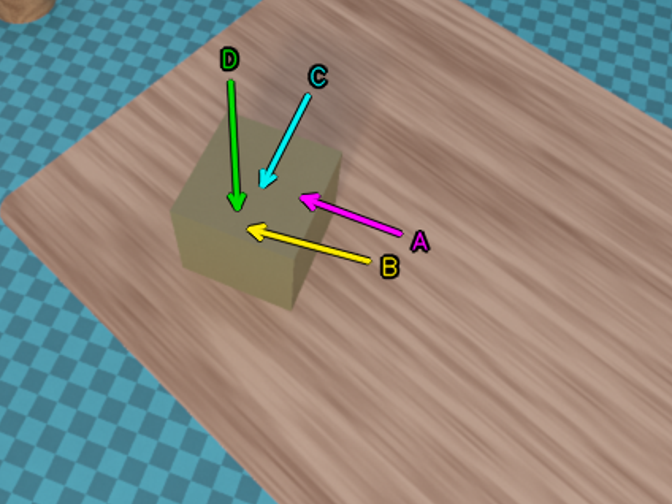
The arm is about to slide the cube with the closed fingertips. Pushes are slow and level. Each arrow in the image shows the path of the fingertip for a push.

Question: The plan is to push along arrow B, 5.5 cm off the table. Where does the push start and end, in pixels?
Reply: From [368, 261] to [250, 229]

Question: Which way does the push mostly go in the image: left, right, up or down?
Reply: left

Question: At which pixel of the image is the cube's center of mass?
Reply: [259, 212]

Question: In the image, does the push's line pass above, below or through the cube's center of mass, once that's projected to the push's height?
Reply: Below it

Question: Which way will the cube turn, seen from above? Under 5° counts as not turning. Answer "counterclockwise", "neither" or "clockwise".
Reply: clockwise
